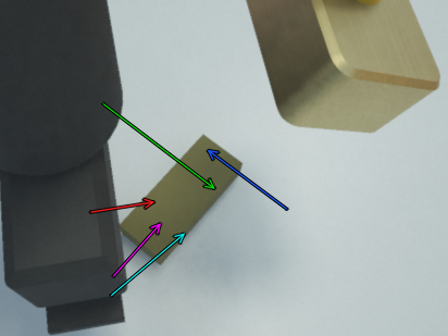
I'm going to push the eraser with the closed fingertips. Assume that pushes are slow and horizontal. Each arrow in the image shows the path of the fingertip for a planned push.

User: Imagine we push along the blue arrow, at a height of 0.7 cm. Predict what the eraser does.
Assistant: It slides, and turns counterclockwise by about 40° (seen from above).
